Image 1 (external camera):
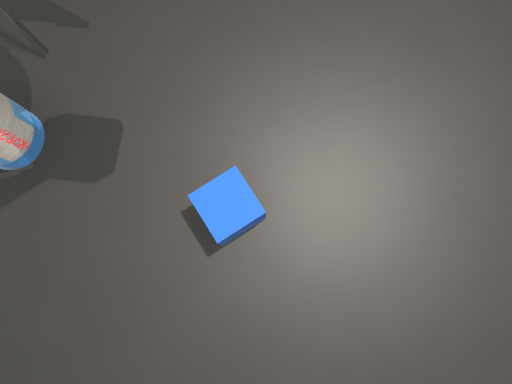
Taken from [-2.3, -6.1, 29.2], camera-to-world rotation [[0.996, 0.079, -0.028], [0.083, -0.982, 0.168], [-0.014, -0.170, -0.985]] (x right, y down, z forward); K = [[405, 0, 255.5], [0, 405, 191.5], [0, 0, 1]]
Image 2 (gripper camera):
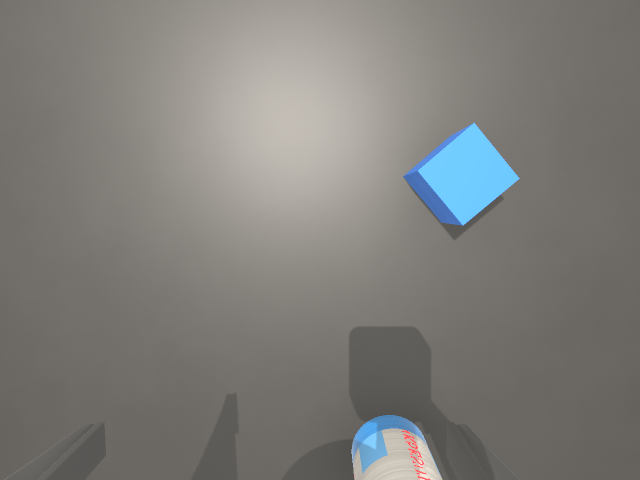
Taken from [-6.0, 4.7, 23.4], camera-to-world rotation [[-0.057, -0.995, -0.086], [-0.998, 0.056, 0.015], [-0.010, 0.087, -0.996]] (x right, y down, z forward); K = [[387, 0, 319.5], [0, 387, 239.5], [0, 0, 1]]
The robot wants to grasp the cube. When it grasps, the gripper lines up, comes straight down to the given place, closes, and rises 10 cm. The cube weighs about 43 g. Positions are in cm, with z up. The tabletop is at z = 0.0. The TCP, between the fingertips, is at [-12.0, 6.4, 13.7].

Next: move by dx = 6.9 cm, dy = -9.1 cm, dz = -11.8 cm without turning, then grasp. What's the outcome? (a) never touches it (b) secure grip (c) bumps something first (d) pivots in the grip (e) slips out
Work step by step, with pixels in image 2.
Open fingertips: [377, 182] and [542, 181]
Their height above the table: 1.9 cm
Way in: clear.
The fingers overlap it by 1.7 cm from their tips.
Width at the pads: 5.0 cm
Once gripped, the pads press on it about 15° from head-on.
Weight: about 43 g
Center of mass: [456, 177], 0.3 cm horizontally from the middle of where it's gripped
The pads can hold that.
Answer: b
